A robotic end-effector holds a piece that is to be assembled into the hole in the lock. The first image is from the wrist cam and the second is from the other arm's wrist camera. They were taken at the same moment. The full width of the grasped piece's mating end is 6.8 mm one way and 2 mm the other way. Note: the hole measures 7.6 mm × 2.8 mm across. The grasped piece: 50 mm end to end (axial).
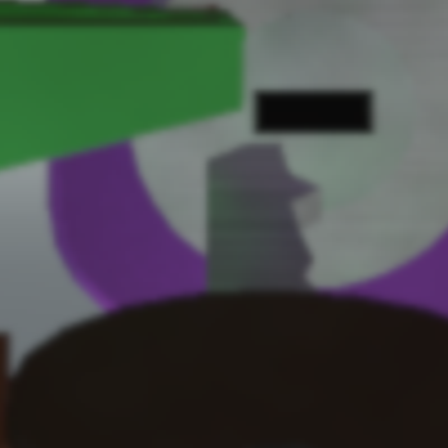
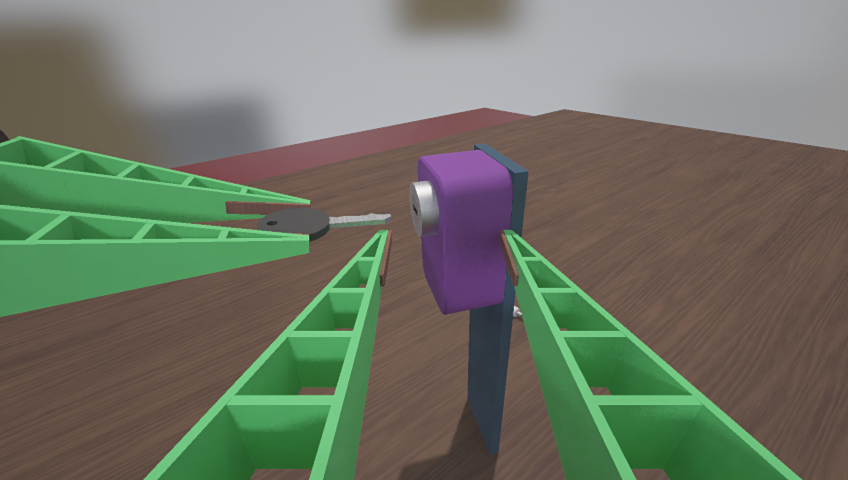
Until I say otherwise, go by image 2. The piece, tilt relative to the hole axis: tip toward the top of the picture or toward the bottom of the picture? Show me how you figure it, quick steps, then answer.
Tip at x=390, y=217
30 mm back along its center line: x=313, y=223
If it were straight, that would be at x=314, y=228
The difference has a component of 5.2 px toward the top of the picture
At about 2.6 px/mm, that's 5.2 / 2.6 = 2.0 mm
Its tail end leans asin(2.0 / 30) = 4° that way, so its tip points toward the bottom of the picture
=> Down
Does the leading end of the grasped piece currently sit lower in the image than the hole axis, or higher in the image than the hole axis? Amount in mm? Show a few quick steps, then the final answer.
Tip at x=390, y=217, hole at x=415, y=210
Gap along the axis ≈ 11.2 mm
Pushed straight in, it lands at x=417, y=213
Its miss has a component of 3.5 px toward the bottom of the picture
Scale that way ≈ 2.41 px/mm
Offset = 3.5 / 2.41 = 1.5 mm
=> Lower, 1.5 mm
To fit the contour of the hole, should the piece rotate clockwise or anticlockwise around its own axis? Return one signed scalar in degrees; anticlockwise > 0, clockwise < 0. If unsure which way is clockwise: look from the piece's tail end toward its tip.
0
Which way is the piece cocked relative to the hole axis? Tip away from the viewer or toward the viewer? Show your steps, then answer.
If it were straight, the piece would be seen about 83° from end-on
It's seen about 80° from end-on
Its tail end leans 83 - 80 = 3° toward the viewer, so its tip points away from the viewer
=> Away
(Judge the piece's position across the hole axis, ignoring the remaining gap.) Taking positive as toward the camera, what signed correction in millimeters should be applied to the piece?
-3.2 mm
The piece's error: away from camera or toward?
Toward the camera.
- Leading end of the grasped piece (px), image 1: x=263, y=159
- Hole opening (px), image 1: x=313, y=112
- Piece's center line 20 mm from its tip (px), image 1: x=270, y=287
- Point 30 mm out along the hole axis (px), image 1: x=344, y=249
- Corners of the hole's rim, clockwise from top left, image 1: x=252, y=90, x=375, y=90, x=373, y=134, x=252, y=134
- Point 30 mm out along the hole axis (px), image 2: x=343, y=220
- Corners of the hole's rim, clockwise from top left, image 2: x=413, y=203, x=417, y=210, x=417, y=216, x=413, y=209
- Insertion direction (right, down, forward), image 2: [0.97, -0.16, 0.21]
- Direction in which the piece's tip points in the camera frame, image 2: [0.96, -0.10, 0.26]
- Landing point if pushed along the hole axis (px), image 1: x=256, y=113
